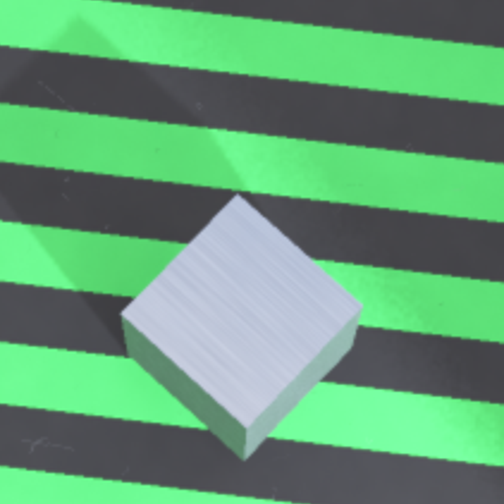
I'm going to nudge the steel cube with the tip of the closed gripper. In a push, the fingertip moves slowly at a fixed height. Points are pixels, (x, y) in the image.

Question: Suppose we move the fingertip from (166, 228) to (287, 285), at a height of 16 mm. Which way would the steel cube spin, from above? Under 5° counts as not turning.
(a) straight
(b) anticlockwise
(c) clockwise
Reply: c
